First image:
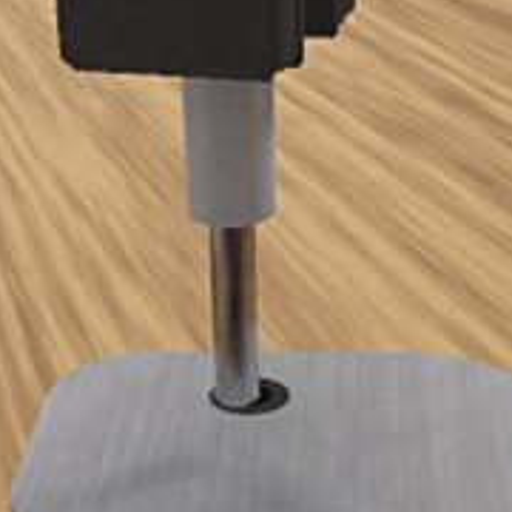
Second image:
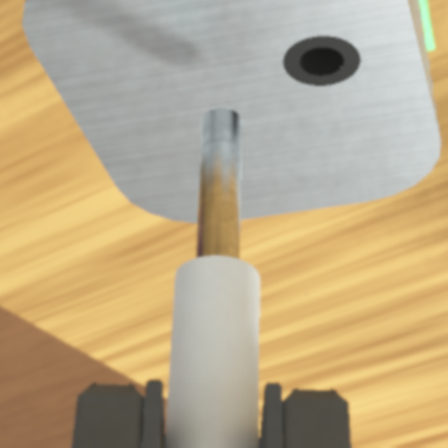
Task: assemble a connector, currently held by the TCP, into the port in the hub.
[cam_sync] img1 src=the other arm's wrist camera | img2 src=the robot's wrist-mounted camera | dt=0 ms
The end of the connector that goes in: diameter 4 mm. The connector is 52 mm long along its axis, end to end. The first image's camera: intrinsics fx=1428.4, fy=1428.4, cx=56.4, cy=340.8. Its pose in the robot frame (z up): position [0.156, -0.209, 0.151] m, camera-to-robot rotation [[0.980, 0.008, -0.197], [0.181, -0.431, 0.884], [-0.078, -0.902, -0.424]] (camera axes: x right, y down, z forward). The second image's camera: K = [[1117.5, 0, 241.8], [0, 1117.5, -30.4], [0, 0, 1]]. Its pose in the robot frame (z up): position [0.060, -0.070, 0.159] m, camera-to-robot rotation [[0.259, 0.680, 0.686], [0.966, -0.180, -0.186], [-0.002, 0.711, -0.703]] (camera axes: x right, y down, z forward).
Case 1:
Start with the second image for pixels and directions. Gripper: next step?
Move the connector 10.2 mm right and 2.0 mm closer to the camera. Then push it straight in.
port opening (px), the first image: [249, 395]
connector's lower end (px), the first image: [237, 398]
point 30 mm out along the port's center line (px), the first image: [242, 96]
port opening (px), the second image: [321, 61]
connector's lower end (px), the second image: [222, 115]
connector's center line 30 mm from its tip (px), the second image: [213, 410]
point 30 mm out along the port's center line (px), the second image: [338, 338]
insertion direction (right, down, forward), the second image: [0.00, -0.71, 0.70]
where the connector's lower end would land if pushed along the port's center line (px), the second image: [222, 75]
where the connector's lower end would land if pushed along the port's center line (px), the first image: [238, 448]
